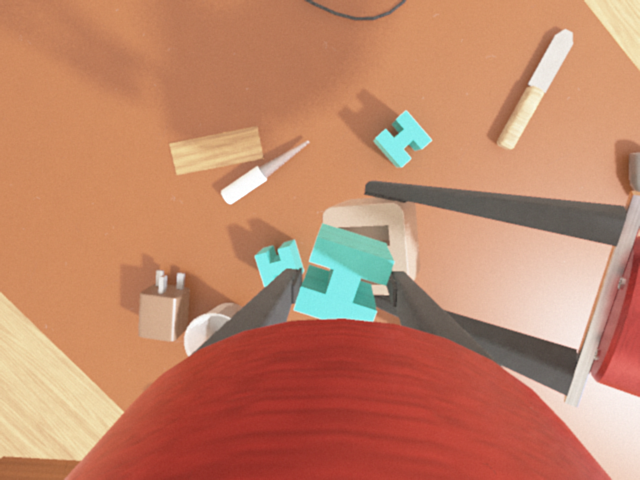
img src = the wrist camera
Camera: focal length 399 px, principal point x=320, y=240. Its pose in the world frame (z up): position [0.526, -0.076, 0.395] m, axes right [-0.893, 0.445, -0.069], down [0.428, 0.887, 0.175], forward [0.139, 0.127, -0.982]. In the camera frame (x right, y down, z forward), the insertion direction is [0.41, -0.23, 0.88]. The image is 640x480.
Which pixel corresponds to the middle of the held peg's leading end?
x=343, y=263
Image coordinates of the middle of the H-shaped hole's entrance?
x=361, y=255
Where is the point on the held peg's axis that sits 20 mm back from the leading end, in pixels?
x=343, y=274
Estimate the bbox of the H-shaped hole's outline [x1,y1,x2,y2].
[330, 225, 393, 285]
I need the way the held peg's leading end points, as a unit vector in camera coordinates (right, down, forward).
[0.07, -0.20, 0.98]
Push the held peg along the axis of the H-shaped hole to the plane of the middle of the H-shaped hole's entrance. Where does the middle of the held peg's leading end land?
x=360, y=251
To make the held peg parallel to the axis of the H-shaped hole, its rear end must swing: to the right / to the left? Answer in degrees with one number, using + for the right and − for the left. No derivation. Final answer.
-21
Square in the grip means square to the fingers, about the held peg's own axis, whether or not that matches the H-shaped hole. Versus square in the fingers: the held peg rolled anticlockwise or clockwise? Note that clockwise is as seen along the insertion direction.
Clockwise
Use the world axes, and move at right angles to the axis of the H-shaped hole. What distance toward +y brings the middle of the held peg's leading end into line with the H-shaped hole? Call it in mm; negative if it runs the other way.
+2.9
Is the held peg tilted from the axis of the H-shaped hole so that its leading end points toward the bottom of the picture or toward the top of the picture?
Down
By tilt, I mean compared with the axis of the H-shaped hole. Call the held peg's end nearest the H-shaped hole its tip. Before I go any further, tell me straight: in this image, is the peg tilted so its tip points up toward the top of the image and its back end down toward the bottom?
No
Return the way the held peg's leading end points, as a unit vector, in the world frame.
[-0.01, -0.02, -1.00]
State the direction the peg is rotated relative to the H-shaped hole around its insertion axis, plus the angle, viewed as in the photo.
clockwise, 24°
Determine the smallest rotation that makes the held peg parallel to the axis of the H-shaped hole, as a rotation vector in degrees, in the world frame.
[7, 20, 0]
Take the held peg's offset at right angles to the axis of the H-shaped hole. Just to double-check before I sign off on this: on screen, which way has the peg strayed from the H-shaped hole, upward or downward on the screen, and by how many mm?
Upward, 2.8 mm
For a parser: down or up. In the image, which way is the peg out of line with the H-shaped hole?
up
